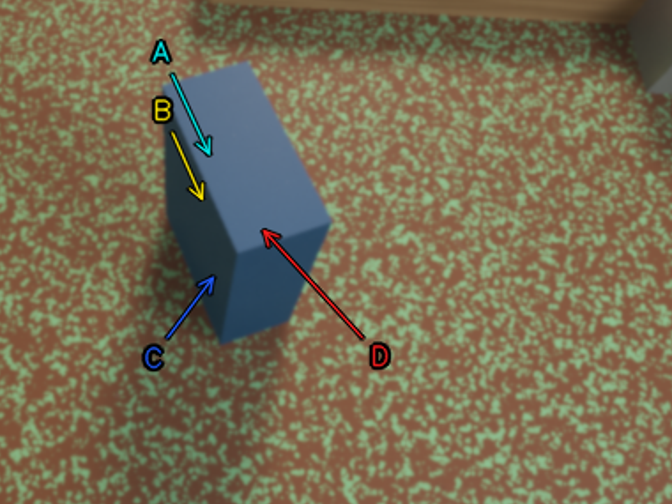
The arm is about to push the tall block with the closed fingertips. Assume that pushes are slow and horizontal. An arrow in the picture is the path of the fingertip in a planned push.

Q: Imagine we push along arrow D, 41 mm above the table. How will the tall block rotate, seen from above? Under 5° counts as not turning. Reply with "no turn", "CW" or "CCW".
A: no turn
